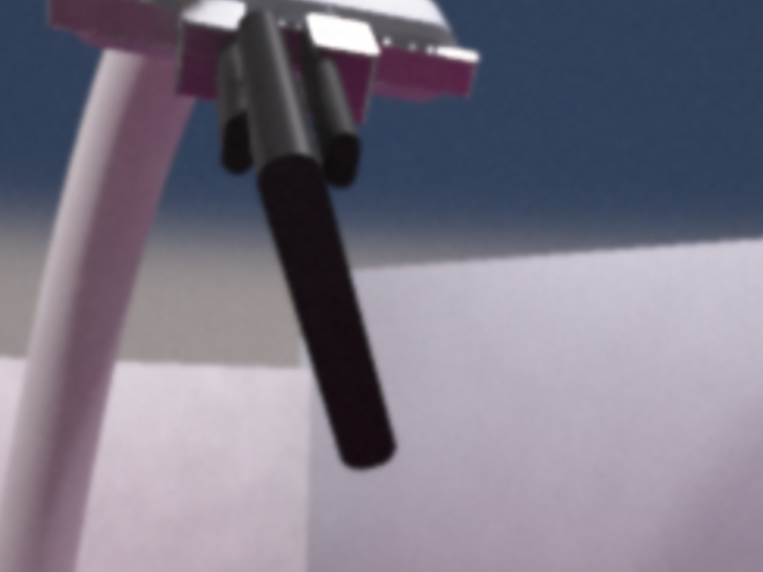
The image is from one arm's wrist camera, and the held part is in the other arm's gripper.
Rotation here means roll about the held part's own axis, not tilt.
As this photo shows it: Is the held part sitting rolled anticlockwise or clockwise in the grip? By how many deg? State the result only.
Anticlockwise, 24°
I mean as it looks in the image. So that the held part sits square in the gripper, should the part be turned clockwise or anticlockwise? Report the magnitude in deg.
Clockwise, 24°
